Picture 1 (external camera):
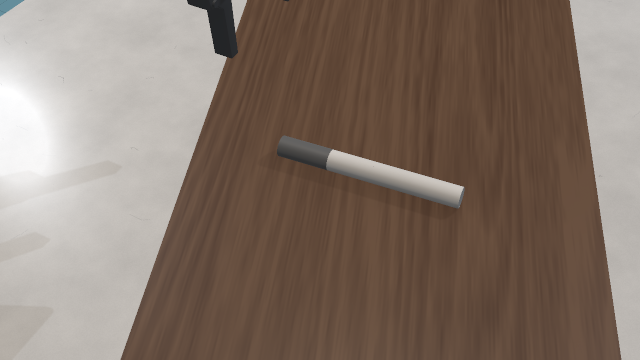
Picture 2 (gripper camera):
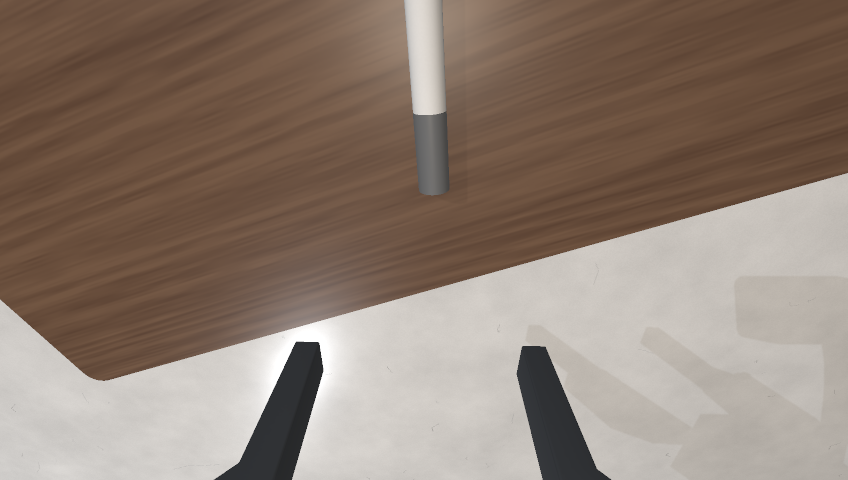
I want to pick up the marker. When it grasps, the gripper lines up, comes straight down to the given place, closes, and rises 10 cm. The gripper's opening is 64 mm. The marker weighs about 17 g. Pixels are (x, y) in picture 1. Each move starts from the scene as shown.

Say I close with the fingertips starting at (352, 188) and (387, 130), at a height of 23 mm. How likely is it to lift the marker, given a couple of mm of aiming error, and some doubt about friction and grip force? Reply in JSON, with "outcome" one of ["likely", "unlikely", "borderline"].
{"outcome": "unlikely"}

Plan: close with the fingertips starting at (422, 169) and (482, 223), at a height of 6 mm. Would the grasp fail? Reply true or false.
true

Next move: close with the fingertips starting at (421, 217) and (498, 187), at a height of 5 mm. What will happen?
A finger catches its edge, and pushes it aside.

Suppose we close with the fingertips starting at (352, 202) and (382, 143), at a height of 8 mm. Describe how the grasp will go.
It's held firmly, and lifts cleanly.

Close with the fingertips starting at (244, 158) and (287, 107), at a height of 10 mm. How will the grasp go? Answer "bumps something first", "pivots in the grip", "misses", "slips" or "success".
misses
